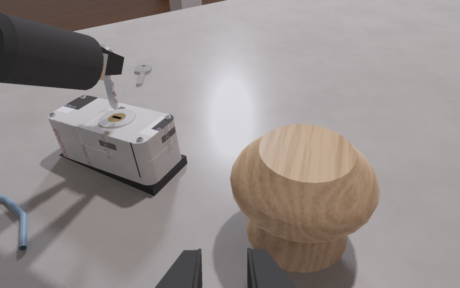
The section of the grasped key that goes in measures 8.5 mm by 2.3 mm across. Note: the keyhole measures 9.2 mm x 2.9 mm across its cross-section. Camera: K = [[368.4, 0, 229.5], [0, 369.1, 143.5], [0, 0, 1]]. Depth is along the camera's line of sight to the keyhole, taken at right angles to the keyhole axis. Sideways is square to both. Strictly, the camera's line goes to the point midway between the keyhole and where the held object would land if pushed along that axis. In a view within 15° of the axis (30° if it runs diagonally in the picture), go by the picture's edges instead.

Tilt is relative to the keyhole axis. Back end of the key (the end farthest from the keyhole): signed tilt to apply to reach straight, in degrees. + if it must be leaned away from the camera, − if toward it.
3.1°
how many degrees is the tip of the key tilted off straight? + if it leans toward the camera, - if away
-3.1°
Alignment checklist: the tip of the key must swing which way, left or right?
right
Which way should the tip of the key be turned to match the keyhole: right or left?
Right
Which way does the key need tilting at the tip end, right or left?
Right
